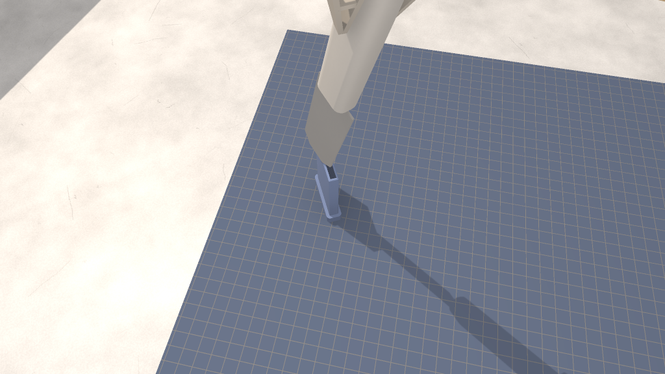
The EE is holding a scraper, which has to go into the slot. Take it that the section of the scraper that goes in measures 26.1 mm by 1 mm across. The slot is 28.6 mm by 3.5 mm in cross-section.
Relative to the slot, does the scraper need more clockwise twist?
Yes.
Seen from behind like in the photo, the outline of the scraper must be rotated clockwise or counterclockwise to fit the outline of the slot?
clockwise
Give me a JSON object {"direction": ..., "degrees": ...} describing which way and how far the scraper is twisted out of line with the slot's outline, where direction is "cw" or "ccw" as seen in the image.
{"direction": "ccw", "degrees": 20}
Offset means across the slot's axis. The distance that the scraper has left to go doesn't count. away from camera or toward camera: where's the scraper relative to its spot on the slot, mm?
away from camera, 2.2 mm
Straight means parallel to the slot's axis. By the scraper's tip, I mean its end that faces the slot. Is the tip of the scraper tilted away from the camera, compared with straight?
Yes
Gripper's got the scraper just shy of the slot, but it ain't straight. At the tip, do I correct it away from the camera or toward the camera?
Toward
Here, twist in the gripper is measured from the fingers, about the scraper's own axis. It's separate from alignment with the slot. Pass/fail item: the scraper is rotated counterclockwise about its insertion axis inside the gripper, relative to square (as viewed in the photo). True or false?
True
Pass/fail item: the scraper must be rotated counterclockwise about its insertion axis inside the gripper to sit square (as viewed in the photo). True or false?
False
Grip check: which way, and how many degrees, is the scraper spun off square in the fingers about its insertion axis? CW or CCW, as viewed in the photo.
CCW 12°
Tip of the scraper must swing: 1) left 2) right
2
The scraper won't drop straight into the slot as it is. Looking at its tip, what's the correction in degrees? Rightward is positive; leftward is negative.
+9°
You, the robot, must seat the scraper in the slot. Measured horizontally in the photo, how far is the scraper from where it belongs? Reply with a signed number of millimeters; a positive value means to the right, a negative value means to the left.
-6.0 mm
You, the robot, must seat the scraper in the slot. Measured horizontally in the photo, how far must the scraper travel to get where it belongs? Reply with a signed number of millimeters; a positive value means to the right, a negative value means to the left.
+6.0 mm
